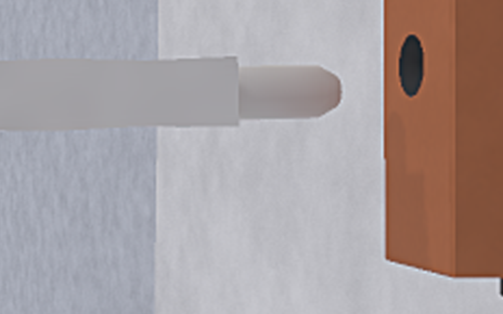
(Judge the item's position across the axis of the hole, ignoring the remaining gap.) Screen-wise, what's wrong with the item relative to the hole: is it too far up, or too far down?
It's too far down on the screen.

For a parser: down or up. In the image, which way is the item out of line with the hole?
down

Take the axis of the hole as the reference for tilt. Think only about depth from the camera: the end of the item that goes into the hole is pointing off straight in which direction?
Away from the camera

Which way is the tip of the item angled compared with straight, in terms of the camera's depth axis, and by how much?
Away from the camera, 12°

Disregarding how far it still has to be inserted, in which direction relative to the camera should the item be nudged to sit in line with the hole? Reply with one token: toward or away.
toward
